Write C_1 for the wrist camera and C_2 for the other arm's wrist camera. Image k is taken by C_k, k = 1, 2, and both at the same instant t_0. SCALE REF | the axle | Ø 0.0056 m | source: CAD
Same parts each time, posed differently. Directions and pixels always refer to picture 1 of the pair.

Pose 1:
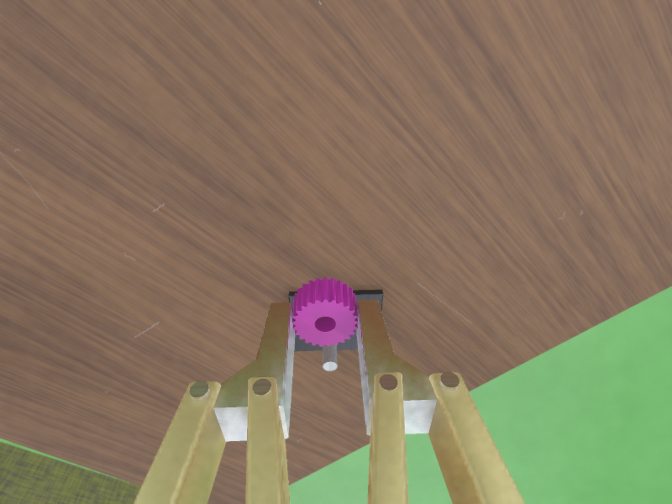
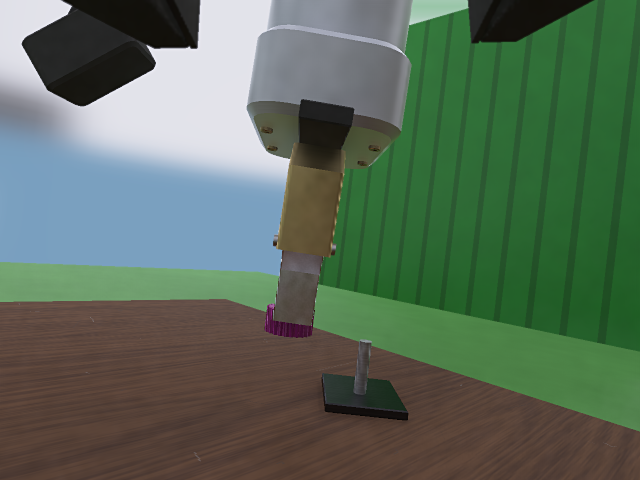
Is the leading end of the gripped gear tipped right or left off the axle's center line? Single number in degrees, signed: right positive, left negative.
0
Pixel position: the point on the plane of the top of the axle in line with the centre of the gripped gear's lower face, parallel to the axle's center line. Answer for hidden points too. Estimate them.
(324, 300)
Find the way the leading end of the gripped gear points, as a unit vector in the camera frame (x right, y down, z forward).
[-0.04, -0.58, 0.81]

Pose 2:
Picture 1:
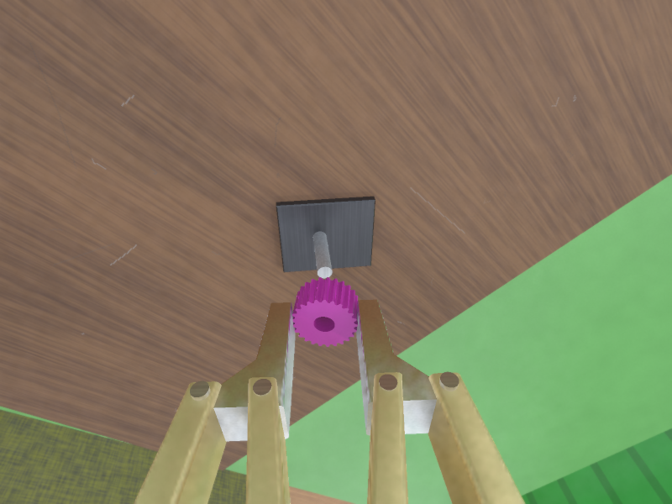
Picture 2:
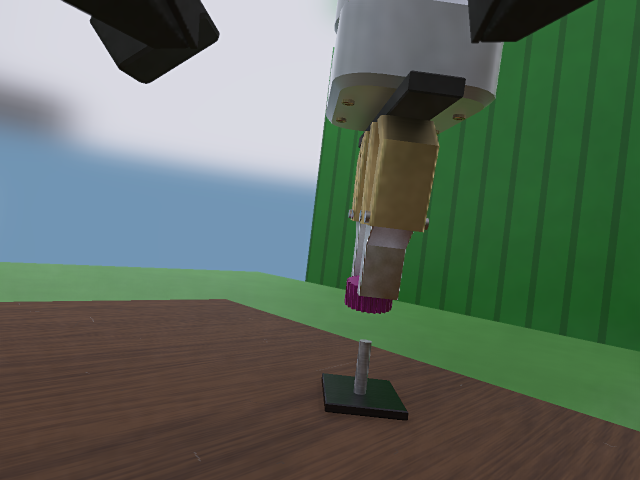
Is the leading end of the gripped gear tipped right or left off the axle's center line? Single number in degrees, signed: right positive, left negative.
11
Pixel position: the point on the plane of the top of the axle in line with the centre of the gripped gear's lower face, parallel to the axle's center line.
(323, 270)
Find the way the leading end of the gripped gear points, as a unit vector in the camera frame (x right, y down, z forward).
[0.08, -0.59, 0.80]

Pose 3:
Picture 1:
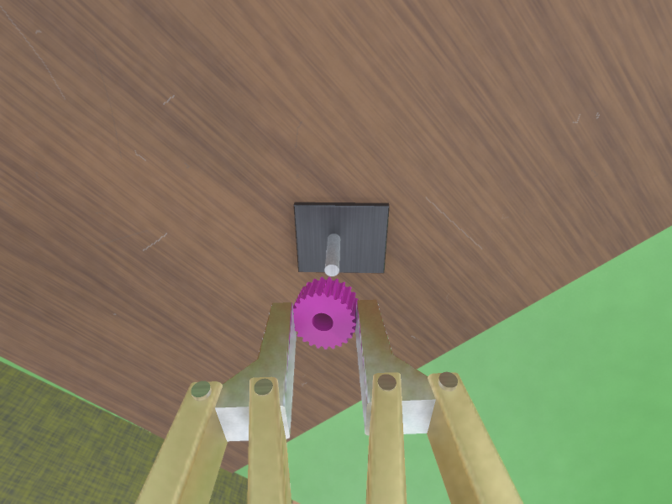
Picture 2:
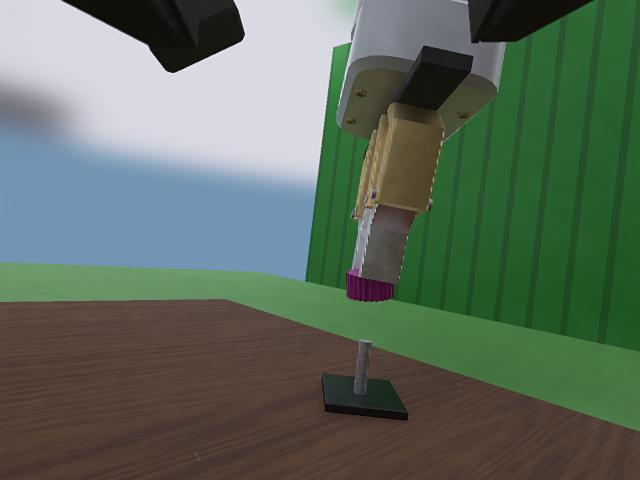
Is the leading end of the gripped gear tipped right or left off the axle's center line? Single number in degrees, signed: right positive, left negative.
8
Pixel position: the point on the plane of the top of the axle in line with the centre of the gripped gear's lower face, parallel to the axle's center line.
(331, 269)
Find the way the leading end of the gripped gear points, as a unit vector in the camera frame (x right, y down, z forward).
[0.15, -0.41, 0.90]

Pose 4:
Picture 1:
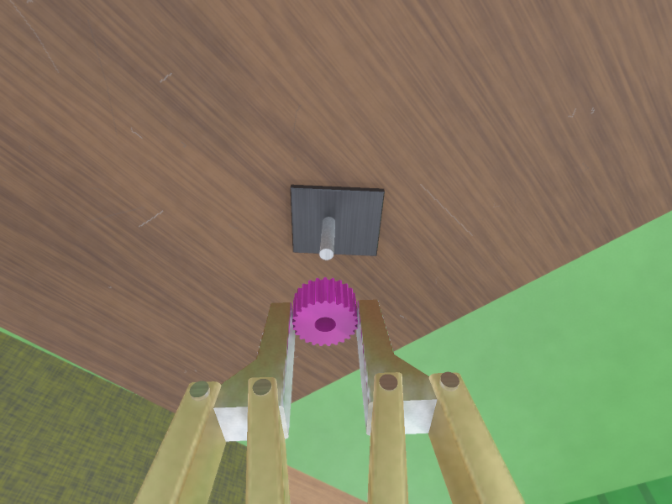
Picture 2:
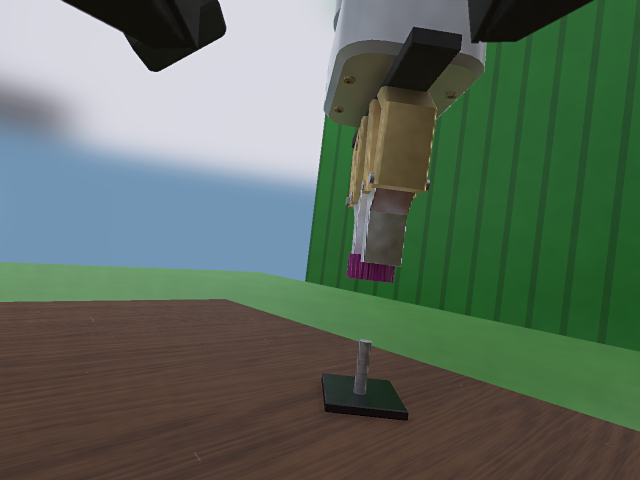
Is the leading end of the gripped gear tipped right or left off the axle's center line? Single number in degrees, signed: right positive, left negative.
-4
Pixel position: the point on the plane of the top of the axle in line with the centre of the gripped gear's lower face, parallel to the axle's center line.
(328, 251)
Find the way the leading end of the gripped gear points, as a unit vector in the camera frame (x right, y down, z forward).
[-0.04, -0.61, 0.79]

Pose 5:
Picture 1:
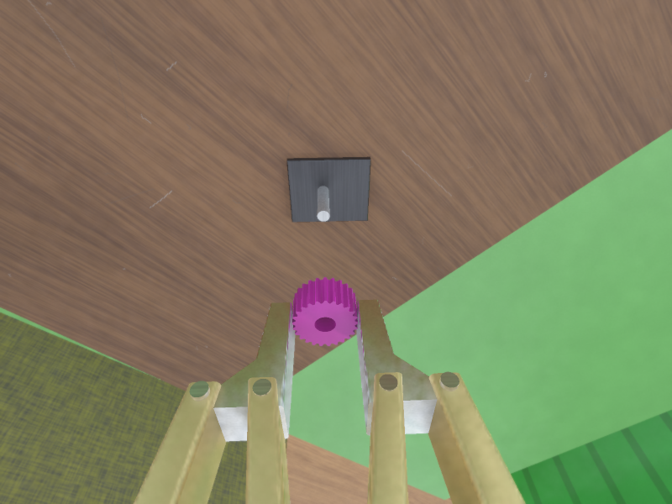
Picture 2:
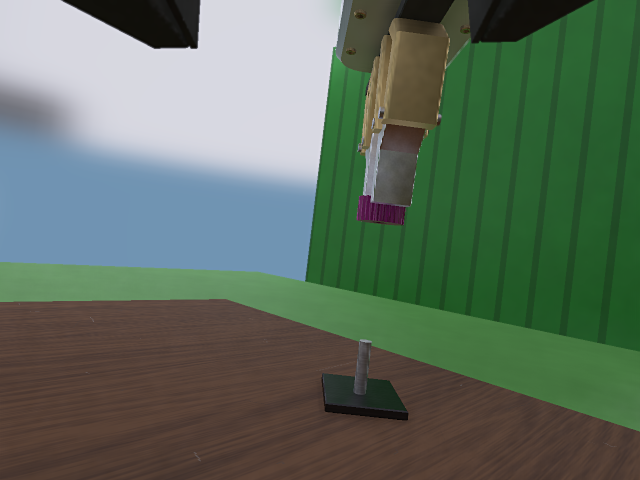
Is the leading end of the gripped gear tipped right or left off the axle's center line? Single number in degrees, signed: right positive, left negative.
0
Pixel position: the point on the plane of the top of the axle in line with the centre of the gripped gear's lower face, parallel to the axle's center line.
(323, 216)
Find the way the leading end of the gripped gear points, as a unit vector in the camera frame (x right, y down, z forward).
[-0.04, -0.61, 0.79]

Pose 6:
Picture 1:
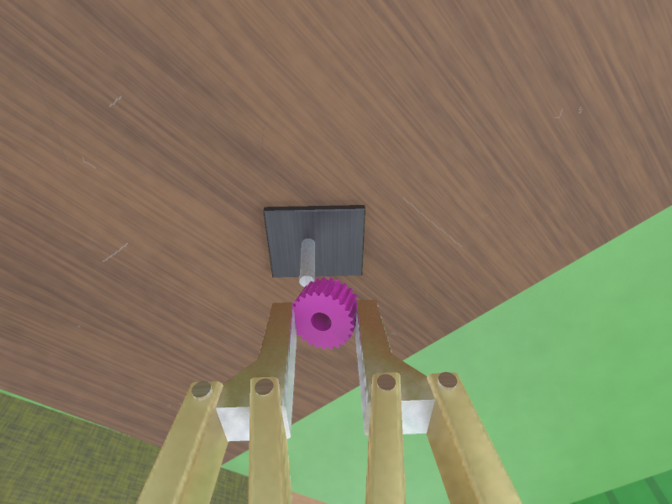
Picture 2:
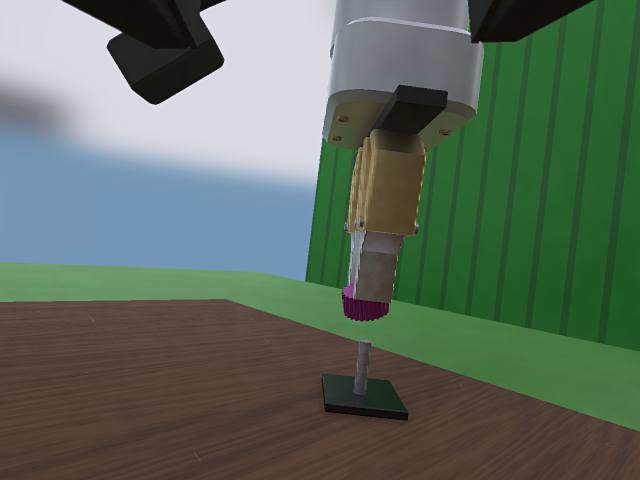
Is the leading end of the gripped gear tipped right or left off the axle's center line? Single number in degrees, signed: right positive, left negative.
17
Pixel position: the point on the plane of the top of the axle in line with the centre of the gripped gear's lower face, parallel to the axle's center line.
(329, 280)
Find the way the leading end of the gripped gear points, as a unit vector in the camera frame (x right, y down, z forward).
[0.25, -0.39, 0.89]
